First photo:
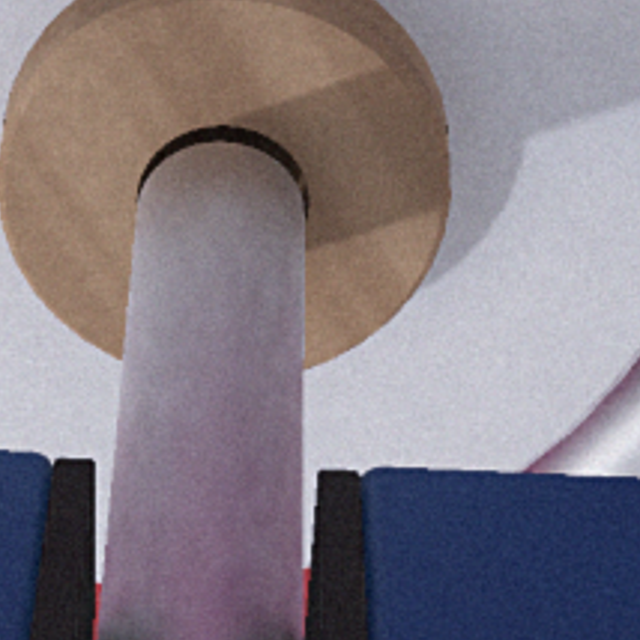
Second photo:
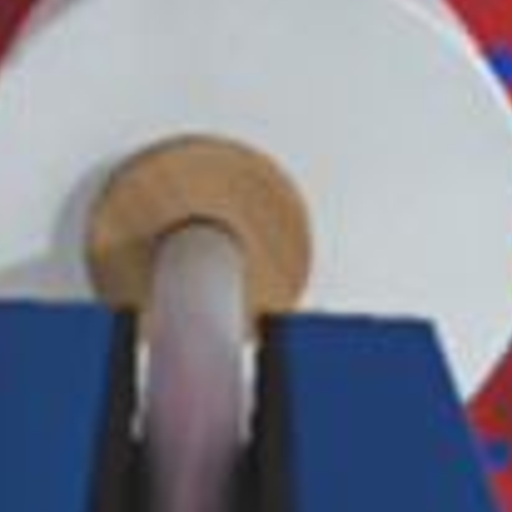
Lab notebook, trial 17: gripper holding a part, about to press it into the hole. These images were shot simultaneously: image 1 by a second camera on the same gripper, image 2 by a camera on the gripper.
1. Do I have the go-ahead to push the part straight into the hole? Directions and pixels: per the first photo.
Yes. It's lined up and straight, so slide it straight in.
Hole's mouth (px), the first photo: (222, 202)
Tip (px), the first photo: (220, 216)
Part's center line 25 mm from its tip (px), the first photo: (202, 595)
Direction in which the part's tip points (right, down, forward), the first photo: [0.04, -0.71, 0.70]
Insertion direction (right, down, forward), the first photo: [0.04, -0.71, 0.70]
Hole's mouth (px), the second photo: (198, 256)
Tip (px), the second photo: (199, 261)
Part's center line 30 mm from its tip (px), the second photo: (191, 463)
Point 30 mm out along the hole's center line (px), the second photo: (189, 453)
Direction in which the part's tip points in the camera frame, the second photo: [0.03, -0.58, 0.81]
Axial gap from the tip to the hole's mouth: 1 mm
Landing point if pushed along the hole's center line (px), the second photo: (199, 256)
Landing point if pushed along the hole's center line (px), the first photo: (221, 203)
